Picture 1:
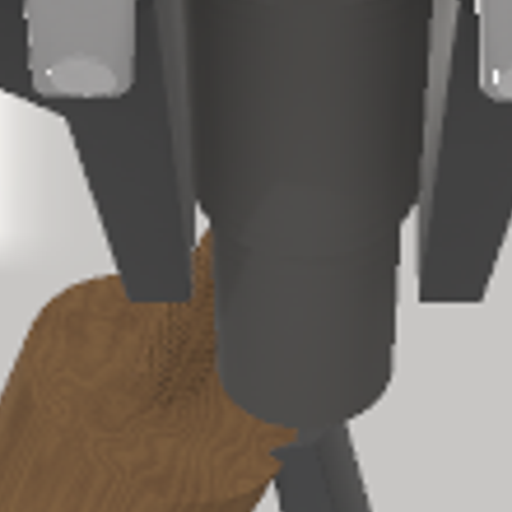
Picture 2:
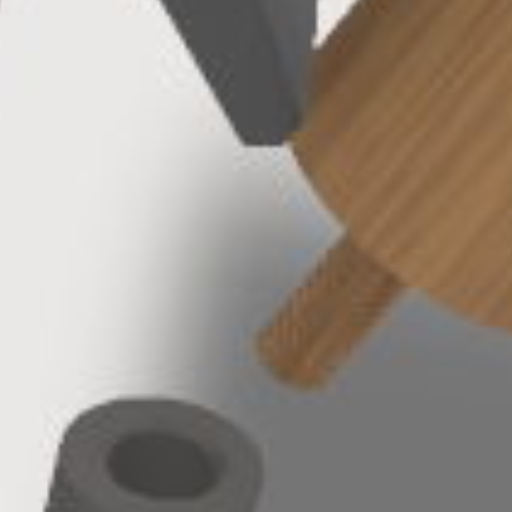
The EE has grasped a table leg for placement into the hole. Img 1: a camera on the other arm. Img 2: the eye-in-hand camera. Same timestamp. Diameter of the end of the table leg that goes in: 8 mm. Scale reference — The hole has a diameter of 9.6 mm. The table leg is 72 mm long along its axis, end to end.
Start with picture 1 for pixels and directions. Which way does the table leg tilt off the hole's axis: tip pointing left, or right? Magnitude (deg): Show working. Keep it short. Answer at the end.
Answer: Tip at (236, 248)
30 mm back along its center line: (146, 417)
If it were straight, that would be at (242, 426)
The difference has a component of 95.1 px left
At about 8.47 px/mm, that's 95.1 / 8.47 = 11.2 mm
Its rear end leans asin(11.2 / 30) = 22° that way, so its tip points right
Final answer: Right, 22°

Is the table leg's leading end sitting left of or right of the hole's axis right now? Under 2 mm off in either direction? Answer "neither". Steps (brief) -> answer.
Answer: Tip at (236, 248), hole at (305, 360)
Gap along the axis ≈ 1.5 mm
Pushed straight in, it lands at (235, 238)
Its miss has a component of 67.5 px left
Scale that way ≈ 9.69 px/mm
Offset = 67.5 / 9.69 = 7.0 mm
Final answer: Left

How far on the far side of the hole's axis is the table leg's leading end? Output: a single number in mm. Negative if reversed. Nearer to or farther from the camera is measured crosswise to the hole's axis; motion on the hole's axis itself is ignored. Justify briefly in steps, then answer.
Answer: Picture 1: tip at (236, 248), hole at (305, 360)
Picture 2: tip at (288, 361), hole at (163, 458)
Let g be the gap along the axis, d the offset away from picture 1's camera, and s the offset to the right in picture 1
s ≈ -7.0 mm
In picture 1 it looks -11.9 mm out along the axis: 0.66 g - 0.75 d - 0.02 s = -11.9
In picture 2 it looks 11.1 mm out along the axis: 0.8 g + 0.6 d + 0.08 s = 11.1
Solving: g = 1.5 mm, d = 17.4 mm
Final answer: 17.4
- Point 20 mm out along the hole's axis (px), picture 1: (304, 483)
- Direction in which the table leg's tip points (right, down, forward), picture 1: [0.40, -0.67, -0.62]
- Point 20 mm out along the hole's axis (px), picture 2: (212, 264)
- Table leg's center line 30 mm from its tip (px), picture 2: (479, 143)
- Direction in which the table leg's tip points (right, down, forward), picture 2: [-0.63, 0.71, 0.32]
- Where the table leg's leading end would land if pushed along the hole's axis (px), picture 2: (285, 374)
